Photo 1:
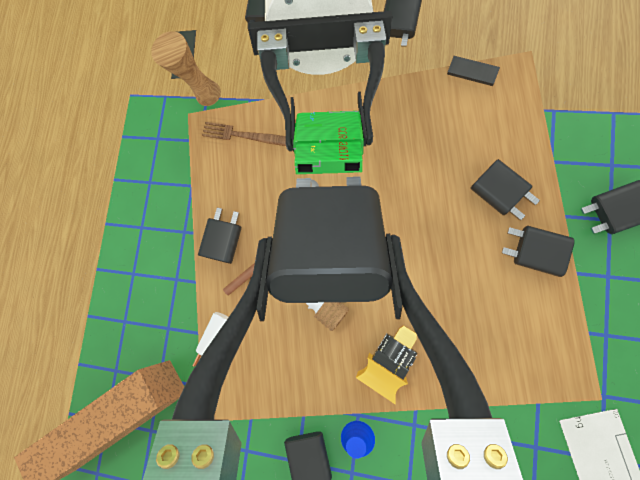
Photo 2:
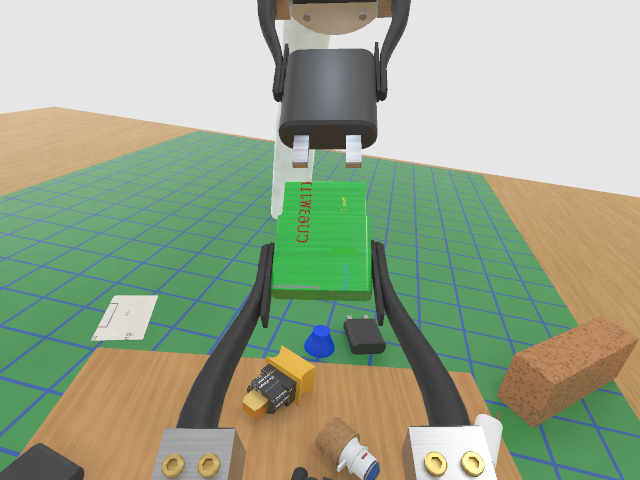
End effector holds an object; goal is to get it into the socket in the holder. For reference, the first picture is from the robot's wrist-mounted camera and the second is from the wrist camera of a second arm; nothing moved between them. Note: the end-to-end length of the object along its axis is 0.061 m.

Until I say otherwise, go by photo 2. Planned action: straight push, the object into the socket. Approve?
Yes. It's lined up and straight, so guide it straight in.
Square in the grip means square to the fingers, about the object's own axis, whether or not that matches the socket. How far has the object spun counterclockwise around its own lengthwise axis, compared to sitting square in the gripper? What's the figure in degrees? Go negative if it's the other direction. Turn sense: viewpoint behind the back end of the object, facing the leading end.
0
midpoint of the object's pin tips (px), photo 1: [328, 180]
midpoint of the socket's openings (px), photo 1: [328, 167]
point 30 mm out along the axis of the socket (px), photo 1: [328, 208]
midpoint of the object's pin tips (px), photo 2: [326, 165]
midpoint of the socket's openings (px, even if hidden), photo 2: [325, 186]
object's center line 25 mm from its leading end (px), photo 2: [328, 120]
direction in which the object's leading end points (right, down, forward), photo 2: [-0.04, 0.89, -0.45]
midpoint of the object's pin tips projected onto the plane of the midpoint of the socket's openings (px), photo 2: [325, 186]
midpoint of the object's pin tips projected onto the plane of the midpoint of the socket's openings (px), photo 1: [328, 167]
